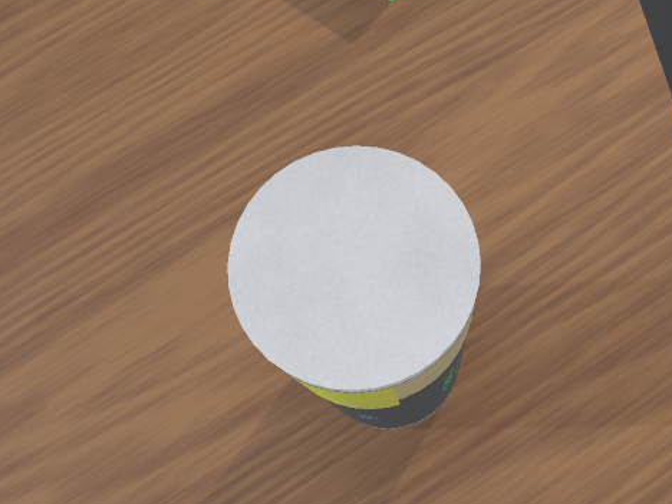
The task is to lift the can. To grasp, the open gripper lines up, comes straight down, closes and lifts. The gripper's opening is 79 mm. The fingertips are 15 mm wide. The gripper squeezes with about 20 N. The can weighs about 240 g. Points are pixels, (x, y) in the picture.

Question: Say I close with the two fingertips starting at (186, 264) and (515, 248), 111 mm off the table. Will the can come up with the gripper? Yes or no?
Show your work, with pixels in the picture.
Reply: Way in: clear.
The fingers overlap it by 23 mm from their tips.
Width at the pads: 52 mm
Once gripped, the pads press on it about 5° from head-on.
Weight: about 240 g
Center of mass: (377, 324), 8 mm horizontally from the middle of where it's gripped
The pads can hold that.
Answer: Yes
